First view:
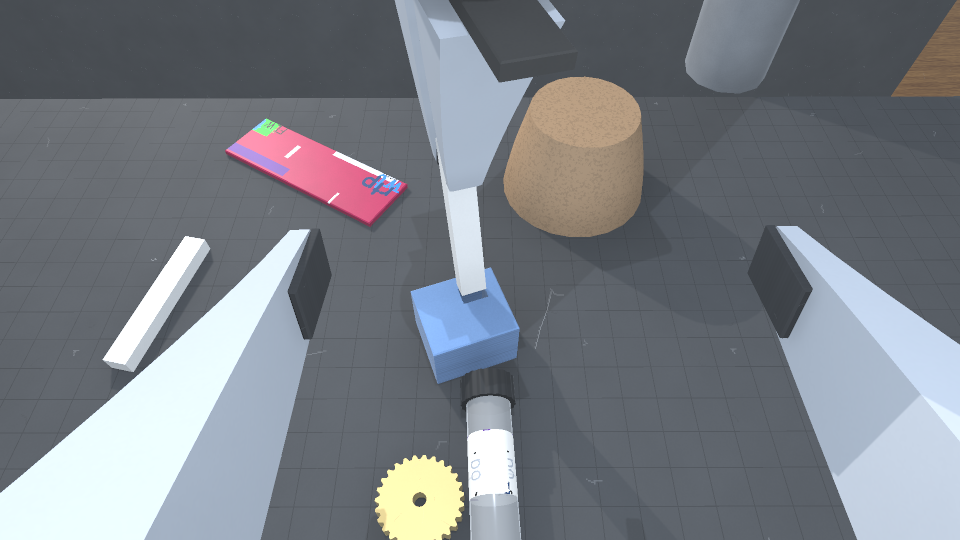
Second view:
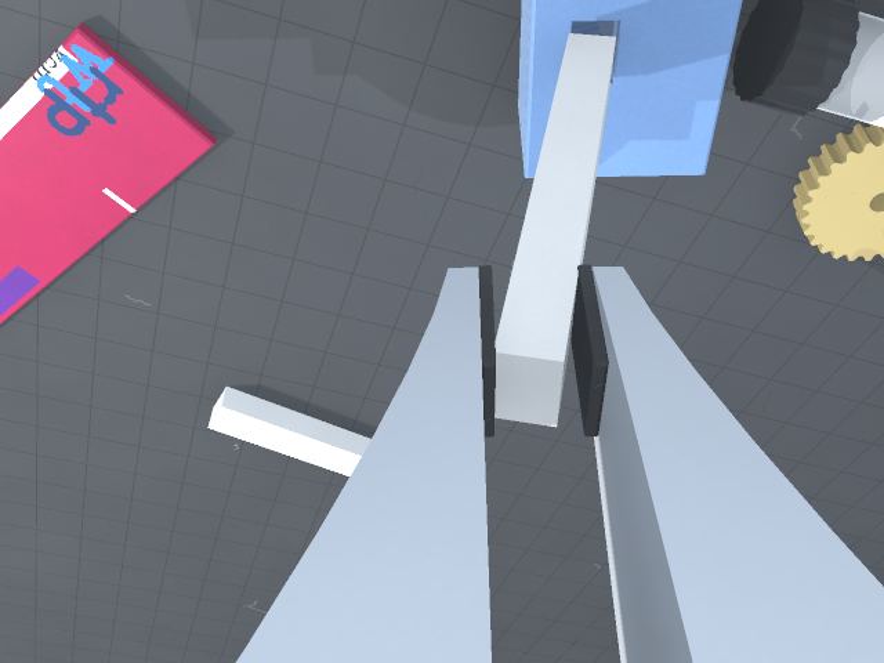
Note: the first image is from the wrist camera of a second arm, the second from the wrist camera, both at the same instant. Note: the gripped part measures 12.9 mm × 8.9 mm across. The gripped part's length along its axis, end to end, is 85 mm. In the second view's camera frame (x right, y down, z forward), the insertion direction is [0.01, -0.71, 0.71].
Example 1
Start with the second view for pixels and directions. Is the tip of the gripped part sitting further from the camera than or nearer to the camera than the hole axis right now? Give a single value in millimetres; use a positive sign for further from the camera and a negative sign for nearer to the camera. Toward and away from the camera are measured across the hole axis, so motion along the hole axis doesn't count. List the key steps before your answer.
The second view: tip at (589, 66), hole at (593, 53)
The first view: tip at (471, 286), hole at (473, 292)
Let g be the gap along the axis, d the offset away from the second view's camera, and s the offset to the right in the second view
s ≈ -1.3 mm
In the second view it looks 2.1 mm out along the axis: 0.48 g + 0.88 d + 0.01 s = 2.1
In the first view it looks 3.1 mm out along the axis: 0.56 g - 0.47 d - 0.68 s = 3.1
Solving: g = 4.1 mm, d = 0.2 mm
Answer: 0.2

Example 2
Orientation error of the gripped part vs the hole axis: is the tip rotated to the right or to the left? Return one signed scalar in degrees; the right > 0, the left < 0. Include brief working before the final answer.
Tip at (589, 66)
50 mm back along its center line: (558, 225)
If it were straight, that would be at (623, 226)
The difference has a component of 63.0 px to the left
At about 6.57 px/mm, that's 63.0 / 6.57 = 9.6 mm
Its back end leans asin(9.6 / 50) = 11° that way, so its tip points to the right
Answer: 11

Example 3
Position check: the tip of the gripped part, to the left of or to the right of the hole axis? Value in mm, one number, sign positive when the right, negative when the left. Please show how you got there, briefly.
Tip at (589, 66), hole at (593, 53)
Gap along the axis ≈ 4.2 mm
Pushed straight in, it lands at (587, 55)
Its miss has a component of 6.6 px to the left
Scale that way ≈ 5.21 px/mm
Offset = 6.6 / 5.21 = 1.3 mm
Answer: -1.3

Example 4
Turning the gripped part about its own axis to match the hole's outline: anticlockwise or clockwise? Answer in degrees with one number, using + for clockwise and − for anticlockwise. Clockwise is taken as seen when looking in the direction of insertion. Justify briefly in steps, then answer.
Across its tip, its midline runs from (566, 64) to (612, 68)
Matched to the hole, that would run from (566, 64) to (612, 67)
So it's rolled about 0°
Answer: 0
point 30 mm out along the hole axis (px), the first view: (472, 257)
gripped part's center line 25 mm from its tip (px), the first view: (466, 249)
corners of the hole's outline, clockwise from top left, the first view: (458, 289), (482, 282), (488, 296), (463, 303)
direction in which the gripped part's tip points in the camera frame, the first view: [0.08, 0.73, 0.68]
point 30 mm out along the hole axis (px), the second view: (612, 137)
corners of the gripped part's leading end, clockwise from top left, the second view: (569, 33), (616, 36), (608, 97), (563, 93)
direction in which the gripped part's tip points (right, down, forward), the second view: [0.21, -0.70, 0.68]
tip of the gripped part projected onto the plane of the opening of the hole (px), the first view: (471, 291)

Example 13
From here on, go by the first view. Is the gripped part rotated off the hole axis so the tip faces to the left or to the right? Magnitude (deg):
4° right
